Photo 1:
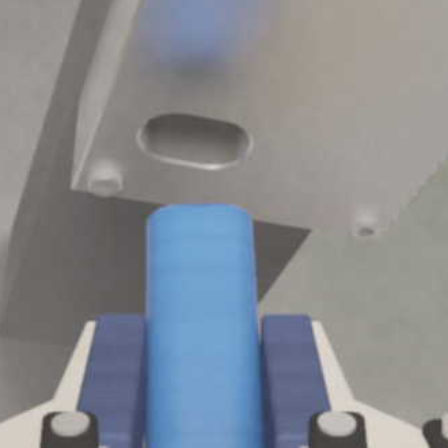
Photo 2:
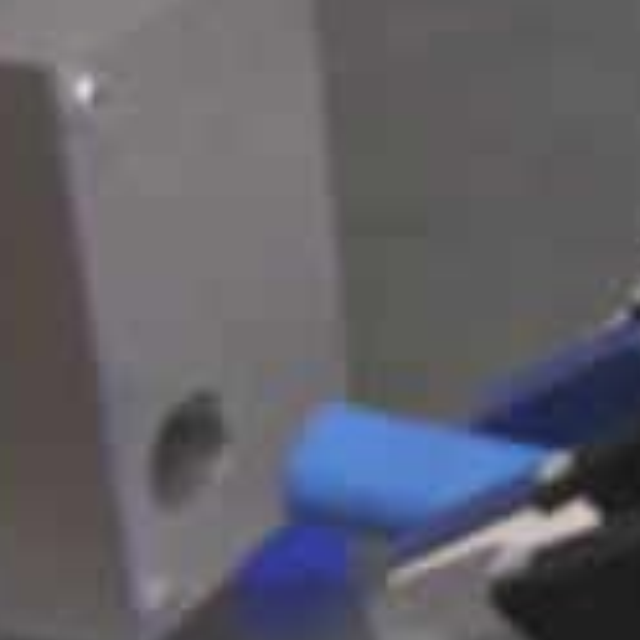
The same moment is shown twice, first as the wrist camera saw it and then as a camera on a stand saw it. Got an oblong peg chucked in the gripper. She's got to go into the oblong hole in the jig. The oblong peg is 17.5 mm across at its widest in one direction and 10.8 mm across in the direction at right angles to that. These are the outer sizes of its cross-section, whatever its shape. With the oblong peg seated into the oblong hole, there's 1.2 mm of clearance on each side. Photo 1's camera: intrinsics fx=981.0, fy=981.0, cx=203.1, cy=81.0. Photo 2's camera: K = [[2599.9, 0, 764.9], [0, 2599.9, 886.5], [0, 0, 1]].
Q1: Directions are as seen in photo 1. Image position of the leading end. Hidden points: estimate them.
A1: (199, 217)
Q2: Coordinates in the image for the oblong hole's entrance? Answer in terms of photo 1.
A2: (195, 142)
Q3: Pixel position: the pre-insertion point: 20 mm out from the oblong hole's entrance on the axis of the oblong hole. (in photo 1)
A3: (195, 238)
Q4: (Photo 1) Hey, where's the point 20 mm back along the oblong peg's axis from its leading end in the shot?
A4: (202, 332)
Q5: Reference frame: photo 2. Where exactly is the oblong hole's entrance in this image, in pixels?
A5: (191, 453)
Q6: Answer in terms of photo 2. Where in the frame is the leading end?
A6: (306, 462)
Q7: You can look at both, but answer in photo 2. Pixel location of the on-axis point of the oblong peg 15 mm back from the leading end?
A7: (415, 485)
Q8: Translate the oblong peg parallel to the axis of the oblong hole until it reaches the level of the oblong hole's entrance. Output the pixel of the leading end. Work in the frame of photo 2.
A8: (191, 444)
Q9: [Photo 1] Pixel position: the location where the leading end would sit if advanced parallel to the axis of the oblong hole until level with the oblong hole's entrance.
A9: (198, 139)
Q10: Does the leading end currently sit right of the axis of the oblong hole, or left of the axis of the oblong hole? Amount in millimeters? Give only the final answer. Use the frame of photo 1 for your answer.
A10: Right, 1 mm
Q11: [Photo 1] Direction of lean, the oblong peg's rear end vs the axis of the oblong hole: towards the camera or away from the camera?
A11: Away
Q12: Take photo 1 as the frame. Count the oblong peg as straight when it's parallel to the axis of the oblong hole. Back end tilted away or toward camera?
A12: away
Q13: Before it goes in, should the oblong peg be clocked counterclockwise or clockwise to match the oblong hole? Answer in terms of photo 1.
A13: clockwise
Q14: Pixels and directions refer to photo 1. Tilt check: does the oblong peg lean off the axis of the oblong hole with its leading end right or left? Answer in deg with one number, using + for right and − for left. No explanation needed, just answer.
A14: -1.0
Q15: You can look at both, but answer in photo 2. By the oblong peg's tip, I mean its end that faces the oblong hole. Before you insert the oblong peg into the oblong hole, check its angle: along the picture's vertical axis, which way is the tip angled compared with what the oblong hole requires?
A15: Up
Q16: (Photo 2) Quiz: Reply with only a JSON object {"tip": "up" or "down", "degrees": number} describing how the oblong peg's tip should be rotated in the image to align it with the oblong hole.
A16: {"tip": "down", "degrees": 3.0}
